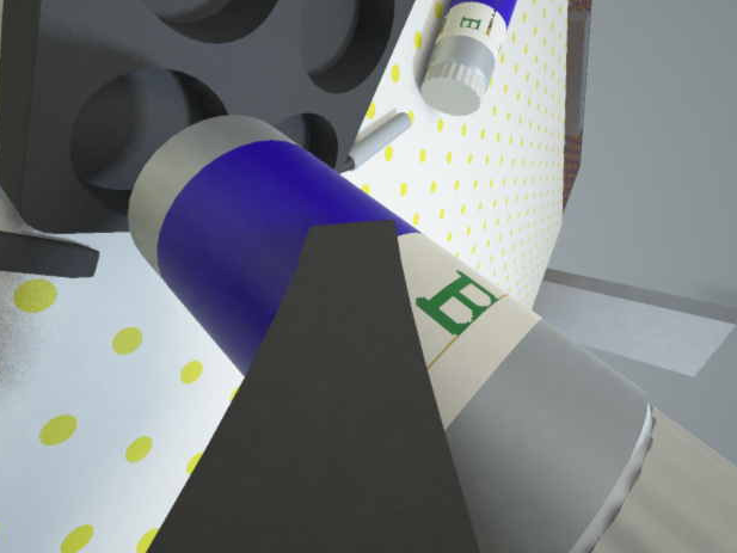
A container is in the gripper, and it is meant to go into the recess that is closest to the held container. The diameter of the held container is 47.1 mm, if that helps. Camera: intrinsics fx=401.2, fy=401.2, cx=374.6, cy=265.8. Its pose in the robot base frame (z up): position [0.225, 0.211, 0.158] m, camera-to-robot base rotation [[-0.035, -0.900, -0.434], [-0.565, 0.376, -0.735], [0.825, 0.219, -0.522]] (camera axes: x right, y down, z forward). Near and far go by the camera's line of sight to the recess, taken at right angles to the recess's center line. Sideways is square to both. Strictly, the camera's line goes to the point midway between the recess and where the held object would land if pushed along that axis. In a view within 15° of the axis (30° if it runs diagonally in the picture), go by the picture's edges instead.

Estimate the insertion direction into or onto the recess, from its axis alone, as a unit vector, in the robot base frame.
[0.36, -0.11, -0.93]
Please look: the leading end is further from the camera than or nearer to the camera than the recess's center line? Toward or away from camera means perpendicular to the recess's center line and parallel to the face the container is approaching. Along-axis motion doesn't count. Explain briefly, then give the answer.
Leading end at (220, 198), recess at (162, 150)
Gap along the axis ≈ 35.2 mm
Pushed straight in, it lands at (154, 140)
Its miss has a component of 12.9 px nearer to the camera
Scale that way ≈ 3.12 px/mm
Offset = 12.9 / 3.12 = 4.1 mm
Answer: Nearer
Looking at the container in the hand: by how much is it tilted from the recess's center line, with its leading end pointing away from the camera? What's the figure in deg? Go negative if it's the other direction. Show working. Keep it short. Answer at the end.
If it were straight, the container would be seen about 44° from end-on
It's seen about 44° from end-on
Its rear end leans 44 - 44 = 0°
Answer: 0
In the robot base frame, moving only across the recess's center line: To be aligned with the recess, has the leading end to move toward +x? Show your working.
Move toward the bottom of the picture ≈ 0.7 mm, along [-0.58, 0.75, -0.31]
Move further from the camera ≈ 4.1 mm, along [-0.73, -0.65, -0.21]
x: 0.7 × -0.58 + 4.1 × -0.73 = -3.4 mm
Answer: No
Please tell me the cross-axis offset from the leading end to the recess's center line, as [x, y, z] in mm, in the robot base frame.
[-3.4, -2.2, -1.1]
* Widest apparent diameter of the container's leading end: 166 px
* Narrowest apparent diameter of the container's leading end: 128 px
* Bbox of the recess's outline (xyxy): [69, 68, 232, 217]
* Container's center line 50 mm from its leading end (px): (348, 316)
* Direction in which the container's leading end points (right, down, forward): [-0.71, -0.57, 0.41]
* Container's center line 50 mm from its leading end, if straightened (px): (350, 314)
